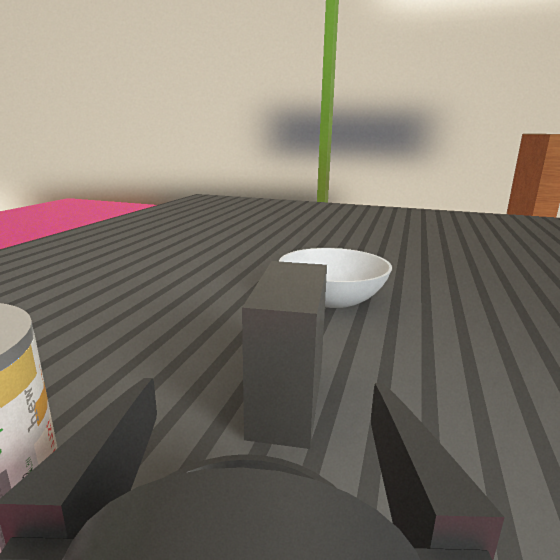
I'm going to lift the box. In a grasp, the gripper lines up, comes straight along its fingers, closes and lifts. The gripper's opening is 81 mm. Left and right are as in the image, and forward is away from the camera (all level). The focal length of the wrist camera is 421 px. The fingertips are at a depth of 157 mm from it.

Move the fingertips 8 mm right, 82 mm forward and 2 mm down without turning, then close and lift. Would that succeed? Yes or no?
No

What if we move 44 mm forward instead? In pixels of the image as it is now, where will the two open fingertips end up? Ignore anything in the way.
(181, 340) and (353, 344)

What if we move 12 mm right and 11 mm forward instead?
(192, 380) and (395, 385)

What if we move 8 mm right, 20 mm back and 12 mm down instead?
(166, 462) and (406, 468)

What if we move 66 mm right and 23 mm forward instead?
(325, 366) and (517, 371)

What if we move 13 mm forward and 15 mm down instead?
(167, 407) and (362, 412)

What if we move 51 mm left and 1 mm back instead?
(18, 396) and (236, 401)

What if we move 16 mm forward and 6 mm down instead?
(167, 386) and (363, 391)
